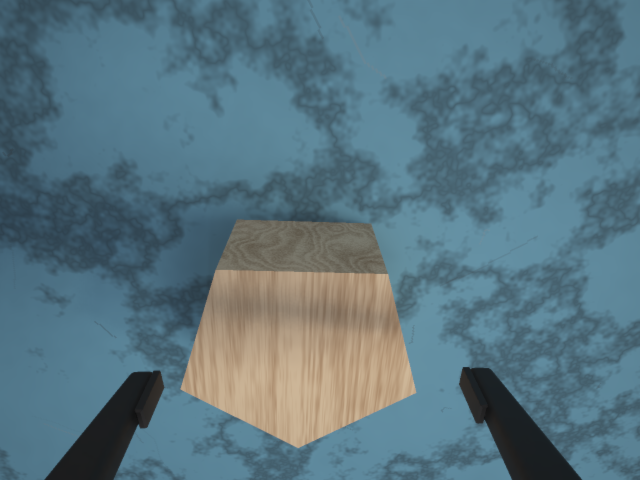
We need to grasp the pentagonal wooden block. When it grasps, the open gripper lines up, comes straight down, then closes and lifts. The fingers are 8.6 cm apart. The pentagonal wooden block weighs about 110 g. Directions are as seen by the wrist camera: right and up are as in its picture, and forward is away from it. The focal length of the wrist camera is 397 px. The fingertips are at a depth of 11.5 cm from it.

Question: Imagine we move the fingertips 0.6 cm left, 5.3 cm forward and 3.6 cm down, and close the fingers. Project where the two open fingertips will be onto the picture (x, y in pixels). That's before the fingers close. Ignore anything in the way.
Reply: (198, 419) and (401, 416)

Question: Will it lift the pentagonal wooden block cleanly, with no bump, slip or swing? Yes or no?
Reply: No
